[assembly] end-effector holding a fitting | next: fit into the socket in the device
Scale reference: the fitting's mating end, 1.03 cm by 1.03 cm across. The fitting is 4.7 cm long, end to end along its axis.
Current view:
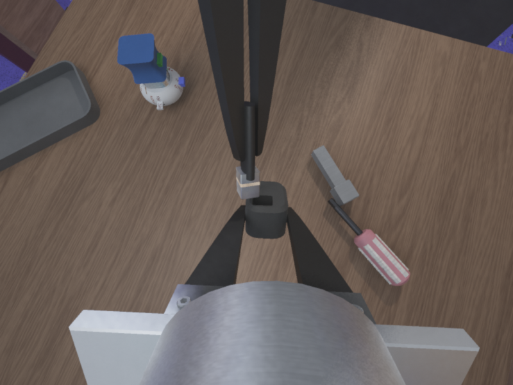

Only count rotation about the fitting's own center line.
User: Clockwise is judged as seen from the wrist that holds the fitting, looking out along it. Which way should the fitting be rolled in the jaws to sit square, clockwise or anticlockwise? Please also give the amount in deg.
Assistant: 27.4 degrees anticlockwise
